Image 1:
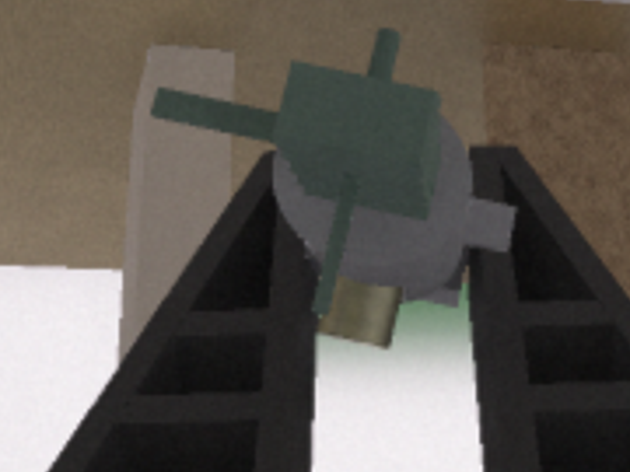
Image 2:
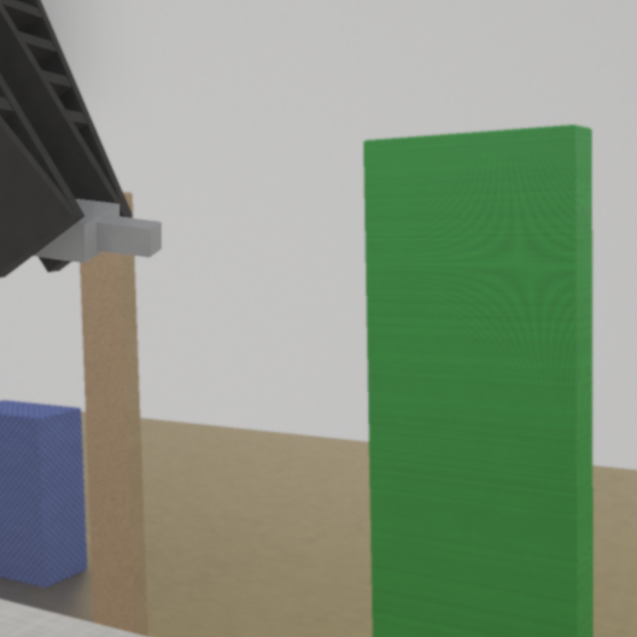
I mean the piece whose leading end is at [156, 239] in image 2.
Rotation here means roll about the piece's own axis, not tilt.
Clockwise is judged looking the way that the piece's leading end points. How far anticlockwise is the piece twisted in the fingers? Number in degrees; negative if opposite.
-14

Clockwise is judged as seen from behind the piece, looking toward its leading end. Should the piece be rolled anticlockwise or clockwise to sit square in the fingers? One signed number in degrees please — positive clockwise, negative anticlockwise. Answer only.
-14

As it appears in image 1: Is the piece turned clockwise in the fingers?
yes
